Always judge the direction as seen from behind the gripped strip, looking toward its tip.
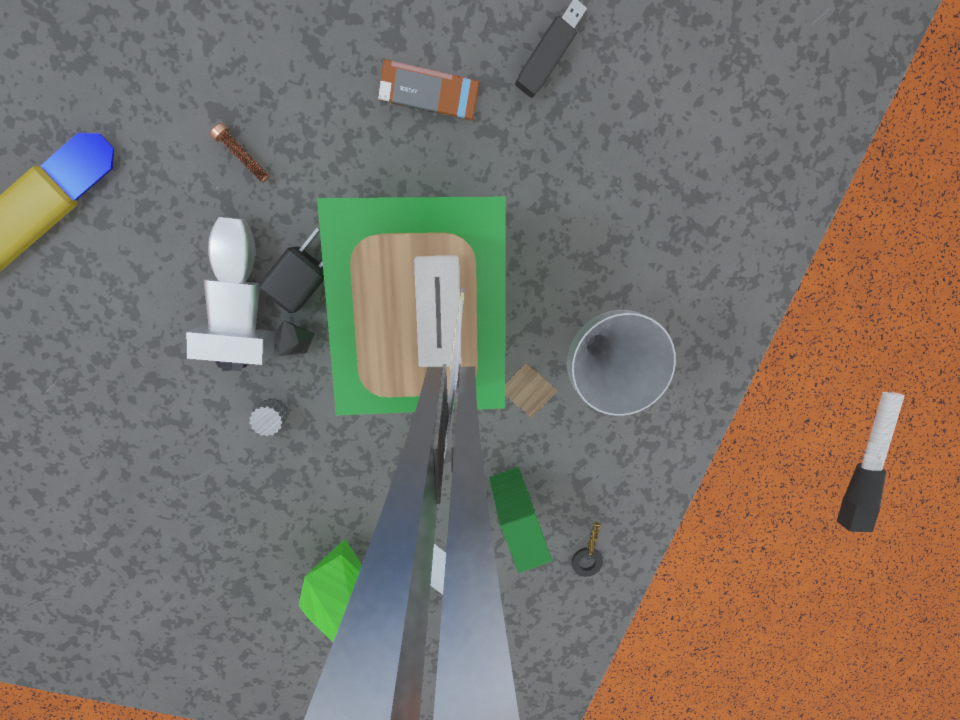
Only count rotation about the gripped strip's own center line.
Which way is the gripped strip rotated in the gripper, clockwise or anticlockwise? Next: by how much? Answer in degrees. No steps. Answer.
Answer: 9 deg clockwise
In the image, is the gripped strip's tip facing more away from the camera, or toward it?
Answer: away
